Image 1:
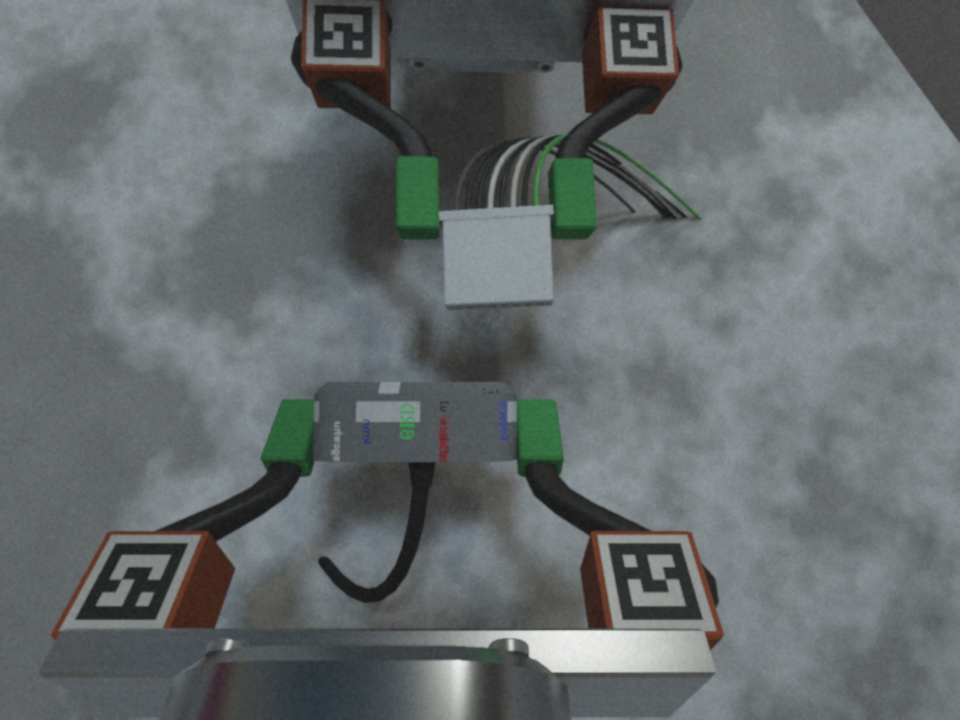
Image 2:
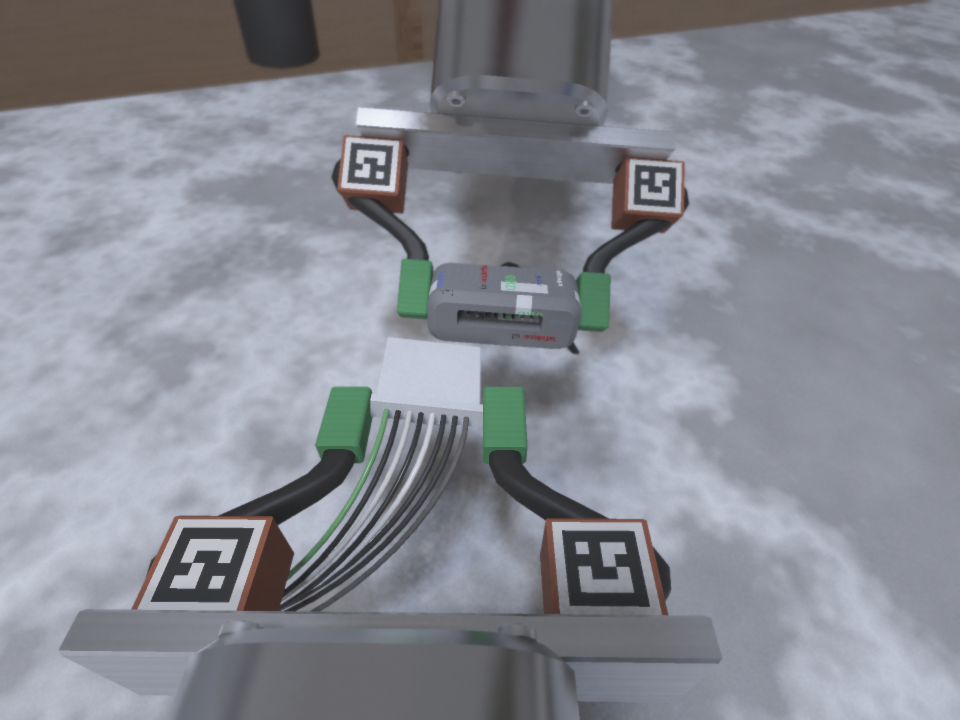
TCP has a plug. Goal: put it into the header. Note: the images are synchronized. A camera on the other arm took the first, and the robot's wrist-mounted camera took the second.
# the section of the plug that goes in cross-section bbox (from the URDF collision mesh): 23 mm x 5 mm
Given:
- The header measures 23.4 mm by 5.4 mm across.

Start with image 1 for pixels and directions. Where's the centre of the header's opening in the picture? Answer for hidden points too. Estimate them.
(422, 382)
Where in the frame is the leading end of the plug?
(498, 305)
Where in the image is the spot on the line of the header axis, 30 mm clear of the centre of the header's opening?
(424, 247)
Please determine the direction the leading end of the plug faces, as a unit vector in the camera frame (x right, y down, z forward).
[0.03, 0.99, -0.13]
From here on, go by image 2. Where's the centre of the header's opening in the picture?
(499, 320)
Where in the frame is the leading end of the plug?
(434, 348)
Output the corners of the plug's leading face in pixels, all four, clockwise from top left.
(387, 336), (481, 346), (478, 360), (387, 350)
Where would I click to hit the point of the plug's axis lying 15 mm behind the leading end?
(428, 394)
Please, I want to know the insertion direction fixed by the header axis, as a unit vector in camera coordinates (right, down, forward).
[0.04, -0.68, 0.74]
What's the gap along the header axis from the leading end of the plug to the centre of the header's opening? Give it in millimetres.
16 mm
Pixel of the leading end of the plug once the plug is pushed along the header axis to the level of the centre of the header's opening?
(440, 308)
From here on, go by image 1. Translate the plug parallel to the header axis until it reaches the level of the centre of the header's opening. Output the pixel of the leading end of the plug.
(499, 382)
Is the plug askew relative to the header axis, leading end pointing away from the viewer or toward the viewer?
toward
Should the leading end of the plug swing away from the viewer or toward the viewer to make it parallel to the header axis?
away
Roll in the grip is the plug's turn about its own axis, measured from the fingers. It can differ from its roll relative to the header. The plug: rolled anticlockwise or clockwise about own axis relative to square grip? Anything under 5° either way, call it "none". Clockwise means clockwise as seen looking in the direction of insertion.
clockwise
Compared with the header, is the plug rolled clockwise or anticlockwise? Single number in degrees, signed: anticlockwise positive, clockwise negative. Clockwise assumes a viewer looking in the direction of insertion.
-5
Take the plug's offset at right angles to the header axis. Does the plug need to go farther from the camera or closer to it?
Farther from the camera, by 3 mm.
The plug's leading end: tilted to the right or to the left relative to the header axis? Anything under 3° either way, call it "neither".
neither
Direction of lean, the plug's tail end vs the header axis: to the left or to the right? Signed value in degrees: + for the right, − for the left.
-1
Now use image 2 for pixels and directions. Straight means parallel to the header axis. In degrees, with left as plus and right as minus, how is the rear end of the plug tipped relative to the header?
-2°
